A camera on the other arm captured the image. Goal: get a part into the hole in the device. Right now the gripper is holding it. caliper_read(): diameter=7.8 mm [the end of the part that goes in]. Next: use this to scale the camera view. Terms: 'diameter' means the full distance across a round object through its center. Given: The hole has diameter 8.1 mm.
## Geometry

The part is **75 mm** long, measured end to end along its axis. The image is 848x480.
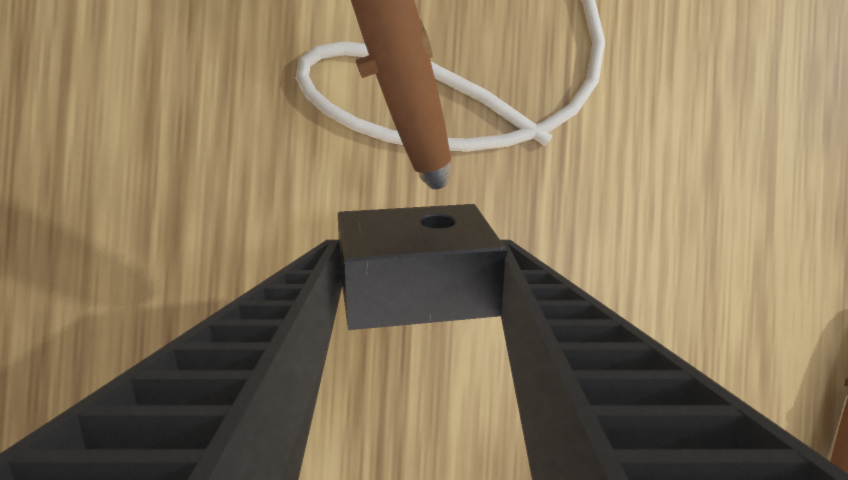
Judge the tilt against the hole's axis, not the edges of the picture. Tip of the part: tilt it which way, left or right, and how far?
17° to the left
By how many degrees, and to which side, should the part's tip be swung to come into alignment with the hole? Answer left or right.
17 degrees, left
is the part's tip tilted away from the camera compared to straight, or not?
yes
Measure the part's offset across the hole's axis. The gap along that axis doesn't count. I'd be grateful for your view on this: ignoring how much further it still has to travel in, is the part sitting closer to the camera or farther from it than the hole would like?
farther
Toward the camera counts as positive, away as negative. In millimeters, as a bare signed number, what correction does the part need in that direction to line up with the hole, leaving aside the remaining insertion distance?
6.0
